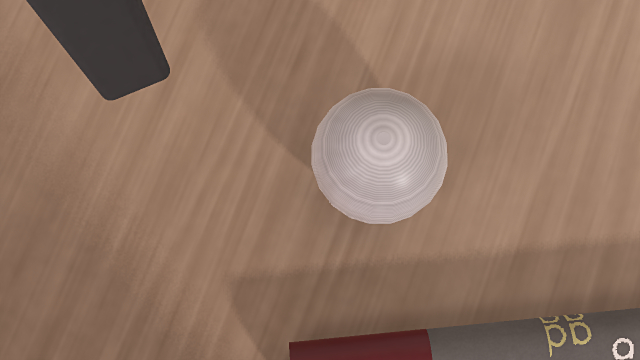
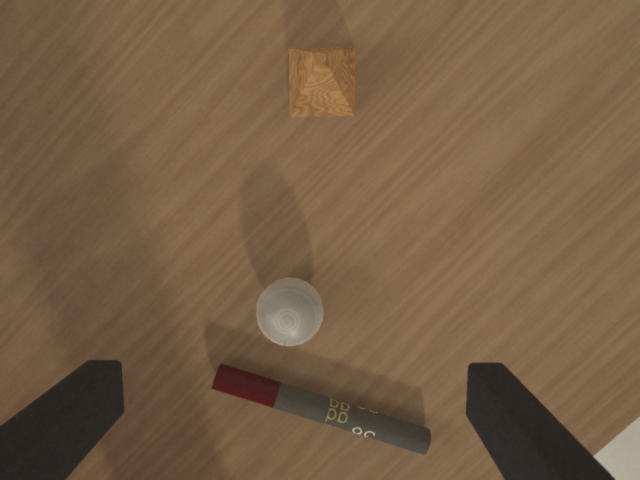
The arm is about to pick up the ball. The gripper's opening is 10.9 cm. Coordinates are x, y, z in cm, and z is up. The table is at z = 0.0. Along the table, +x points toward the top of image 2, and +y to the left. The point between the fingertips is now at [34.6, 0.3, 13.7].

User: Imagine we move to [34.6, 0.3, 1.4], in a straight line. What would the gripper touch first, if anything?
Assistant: Nothing

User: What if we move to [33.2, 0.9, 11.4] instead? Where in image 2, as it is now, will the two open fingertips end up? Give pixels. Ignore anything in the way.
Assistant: [140, 394] and [429, 396]

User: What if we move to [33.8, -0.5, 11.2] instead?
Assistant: [177, 377] and [467, 379]

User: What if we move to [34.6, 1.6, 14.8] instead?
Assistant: [62, 405] and [433, 408]

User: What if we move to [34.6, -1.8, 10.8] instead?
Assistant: [212, 352] and [497, 354]
